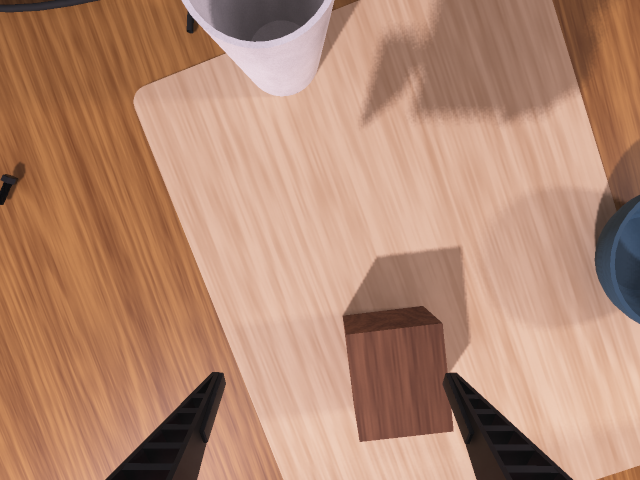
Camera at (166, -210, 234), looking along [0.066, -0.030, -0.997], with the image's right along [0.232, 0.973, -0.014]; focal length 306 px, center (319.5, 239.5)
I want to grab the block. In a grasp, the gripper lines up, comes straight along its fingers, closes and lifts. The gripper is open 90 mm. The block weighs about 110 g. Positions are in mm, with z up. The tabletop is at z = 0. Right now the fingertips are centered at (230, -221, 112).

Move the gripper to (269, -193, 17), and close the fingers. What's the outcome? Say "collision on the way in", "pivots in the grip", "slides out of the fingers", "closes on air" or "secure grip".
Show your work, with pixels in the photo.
Open fingertips: (316, 351) and (440, 351)
Their height above the table: 17 mm
Way in: clear.
The fingers overlap it by 26 mm from their tips.
Width at the pads: 64 mm
Once gripped, the pads press on it about 5° from head-on.
Weight: about 110 g
Center of mass: (393, 368)
The pads can hold that.
Answer: secure grip
